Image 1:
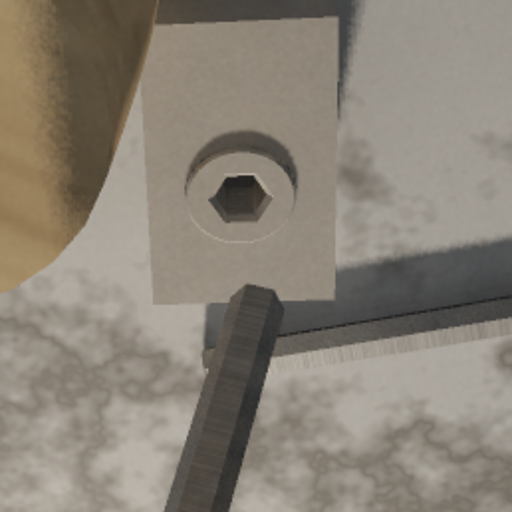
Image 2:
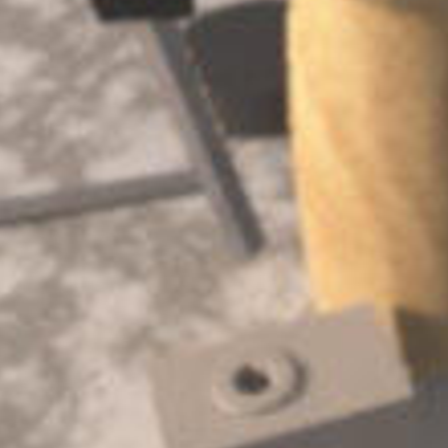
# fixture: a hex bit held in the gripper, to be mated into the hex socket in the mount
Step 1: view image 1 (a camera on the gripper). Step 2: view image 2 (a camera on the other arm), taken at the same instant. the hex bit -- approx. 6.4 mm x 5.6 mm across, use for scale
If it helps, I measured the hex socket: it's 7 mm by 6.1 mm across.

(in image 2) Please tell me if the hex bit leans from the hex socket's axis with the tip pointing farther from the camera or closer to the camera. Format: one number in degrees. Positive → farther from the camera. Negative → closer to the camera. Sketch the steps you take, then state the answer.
If it were straight, the hex bit would be seen about 49° from end-on
It's seen about 64° from end-on
Its back end leans 64 - 49 = 15° farther from the camera, so its tip points closer to the camera
Final answer: -15
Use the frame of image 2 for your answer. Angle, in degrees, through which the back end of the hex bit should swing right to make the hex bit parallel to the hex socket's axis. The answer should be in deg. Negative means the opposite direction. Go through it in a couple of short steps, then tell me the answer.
Tip at (251, 250)
30 mm back along its center line: (175, 73)
If it were straight, that would be at (216, 85)
The difference has a component of 37.0 px left
At about 7.29 px/mm, that's 37.0 / 7.29 = 5.1 mm
Its back end leans asin(5.1 / 30) = 10° that way, so its tip points right
Final answer: 10
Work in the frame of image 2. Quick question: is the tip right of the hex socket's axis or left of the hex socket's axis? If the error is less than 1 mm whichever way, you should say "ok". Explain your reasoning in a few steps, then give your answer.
Tip at (251, 250), hex socket at (254, 378)
Gap along the axis ≈ 29.3 mm
Pushed straight in, it lands at (277, 375)
Its miss has a component of 23.6 px right
Scale that way ≈ 5.77 px/mm
Offset = 23.6 / 5.77 = 4.1 mm
Final answer: right
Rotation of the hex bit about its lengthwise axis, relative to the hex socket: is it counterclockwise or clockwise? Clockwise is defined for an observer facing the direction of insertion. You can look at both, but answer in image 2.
clockwise
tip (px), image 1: (258, 300)
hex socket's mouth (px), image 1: (240, 198)
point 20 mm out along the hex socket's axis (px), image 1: (247, 284)
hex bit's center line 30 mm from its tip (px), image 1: (199, 500)
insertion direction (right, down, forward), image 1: [0.05, -0.53, 0.85]
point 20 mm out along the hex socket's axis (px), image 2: (234, 296)
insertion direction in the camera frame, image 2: [0.06, 0.70, 0.71]
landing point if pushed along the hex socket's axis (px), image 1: (247, 171)
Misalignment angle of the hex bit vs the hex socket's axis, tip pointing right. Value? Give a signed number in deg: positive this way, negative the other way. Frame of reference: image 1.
15
